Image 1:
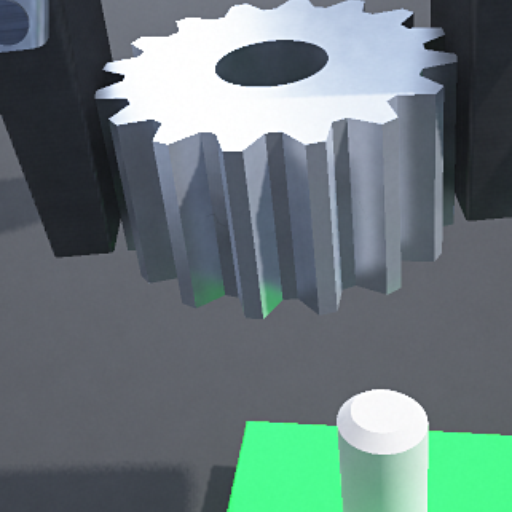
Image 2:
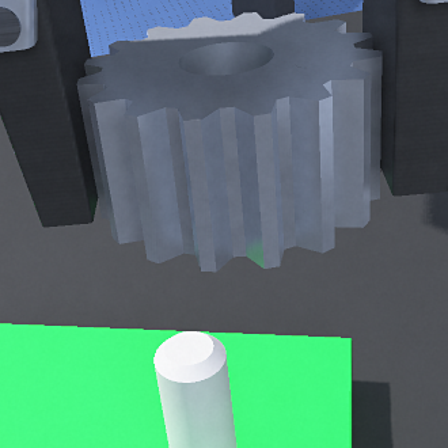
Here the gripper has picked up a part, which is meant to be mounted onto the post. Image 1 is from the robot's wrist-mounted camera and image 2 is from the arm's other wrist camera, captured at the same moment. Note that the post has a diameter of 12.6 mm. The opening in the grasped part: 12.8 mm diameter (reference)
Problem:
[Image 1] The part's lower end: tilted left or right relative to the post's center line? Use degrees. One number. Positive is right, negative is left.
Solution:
0
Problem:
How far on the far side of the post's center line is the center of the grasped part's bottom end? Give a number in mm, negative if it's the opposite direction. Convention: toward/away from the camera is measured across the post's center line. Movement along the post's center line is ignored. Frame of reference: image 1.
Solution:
+2.1
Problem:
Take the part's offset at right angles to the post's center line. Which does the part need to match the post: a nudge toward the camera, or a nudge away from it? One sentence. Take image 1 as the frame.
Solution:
It needs a nudge toward the camera.
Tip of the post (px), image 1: [381, 410]
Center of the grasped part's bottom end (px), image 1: [286, 215]
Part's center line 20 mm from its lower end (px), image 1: [271, 67]
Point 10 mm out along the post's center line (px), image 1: [379, 355]
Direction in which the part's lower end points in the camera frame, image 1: [0.14, 0.84, 0.53]
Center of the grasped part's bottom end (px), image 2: [237, 192]
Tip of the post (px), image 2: [188, 347]
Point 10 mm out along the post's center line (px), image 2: [182, 301]
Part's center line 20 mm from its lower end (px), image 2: [226, 62]
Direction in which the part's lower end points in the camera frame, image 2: [0.12, 0.87, 0.48]
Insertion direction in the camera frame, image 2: [0.13, 0.86, 0.50]
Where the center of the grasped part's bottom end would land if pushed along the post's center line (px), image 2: [252, 354]
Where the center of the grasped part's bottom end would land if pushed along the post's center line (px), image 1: [303, 402]
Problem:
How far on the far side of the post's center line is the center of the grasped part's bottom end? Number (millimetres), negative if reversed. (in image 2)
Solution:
-3.3
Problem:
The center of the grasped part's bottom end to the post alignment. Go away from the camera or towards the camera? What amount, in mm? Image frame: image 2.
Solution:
Away, 3.3 mm
